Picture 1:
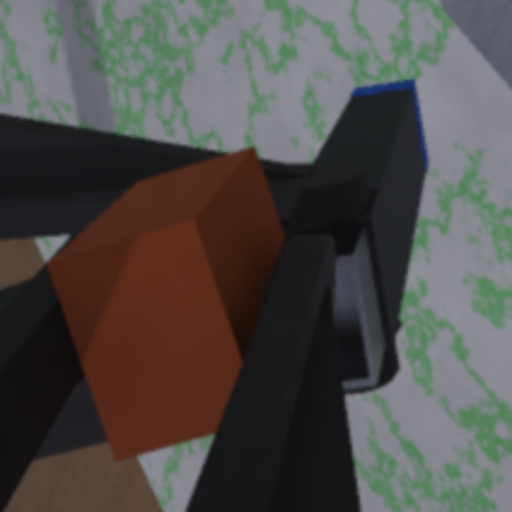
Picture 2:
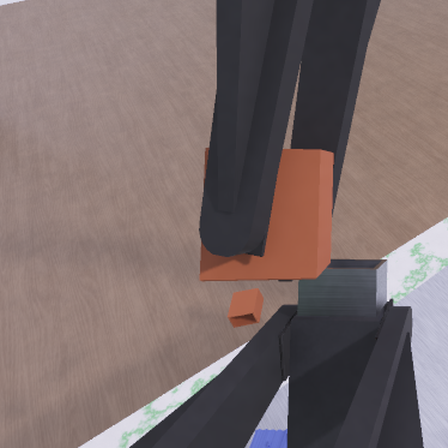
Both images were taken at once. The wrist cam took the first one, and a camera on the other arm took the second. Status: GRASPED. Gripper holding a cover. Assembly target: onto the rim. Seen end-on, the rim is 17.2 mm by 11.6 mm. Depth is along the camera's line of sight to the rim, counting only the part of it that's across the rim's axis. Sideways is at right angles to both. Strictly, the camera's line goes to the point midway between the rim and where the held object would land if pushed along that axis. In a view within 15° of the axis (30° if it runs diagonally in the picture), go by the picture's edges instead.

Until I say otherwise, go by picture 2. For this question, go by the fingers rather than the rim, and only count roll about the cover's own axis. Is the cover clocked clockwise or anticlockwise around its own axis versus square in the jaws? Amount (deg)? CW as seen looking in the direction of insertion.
anticlockwise, 18°
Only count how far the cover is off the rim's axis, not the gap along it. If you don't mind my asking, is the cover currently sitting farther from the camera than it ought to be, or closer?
closer
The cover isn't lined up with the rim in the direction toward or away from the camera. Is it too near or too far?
Too near
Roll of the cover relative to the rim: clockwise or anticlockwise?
anticlockwise
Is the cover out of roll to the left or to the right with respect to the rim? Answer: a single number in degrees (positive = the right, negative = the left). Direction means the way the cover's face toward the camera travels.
+9
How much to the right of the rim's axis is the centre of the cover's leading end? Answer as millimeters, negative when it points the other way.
-15.4
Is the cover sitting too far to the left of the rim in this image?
Yes
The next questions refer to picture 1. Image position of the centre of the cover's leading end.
(223, 242)
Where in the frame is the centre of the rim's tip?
(321, 326)
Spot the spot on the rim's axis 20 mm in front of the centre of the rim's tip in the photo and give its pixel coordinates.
(289, 417)
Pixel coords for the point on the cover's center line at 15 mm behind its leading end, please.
(186, 295)
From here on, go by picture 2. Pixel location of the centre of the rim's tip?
(345, 263)
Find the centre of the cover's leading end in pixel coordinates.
(271, 271)
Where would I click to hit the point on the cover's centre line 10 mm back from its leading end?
(272, 223)
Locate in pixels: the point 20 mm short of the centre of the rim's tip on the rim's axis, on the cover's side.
(347, 176)
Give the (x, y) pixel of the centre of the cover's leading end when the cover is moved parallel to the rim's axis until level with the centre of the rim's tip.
(271, 272)
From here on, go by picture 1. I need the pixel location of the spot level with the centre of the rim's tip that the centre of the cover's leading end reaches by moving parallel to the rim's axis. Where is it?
(223, 241)
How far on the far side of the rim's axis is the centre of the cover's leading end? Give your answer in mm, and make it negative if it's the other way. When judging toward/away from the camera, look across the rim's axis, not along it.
-3.9
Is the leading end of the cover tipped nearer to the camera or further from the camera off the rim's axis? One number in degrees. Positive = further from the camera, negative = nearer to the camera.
0
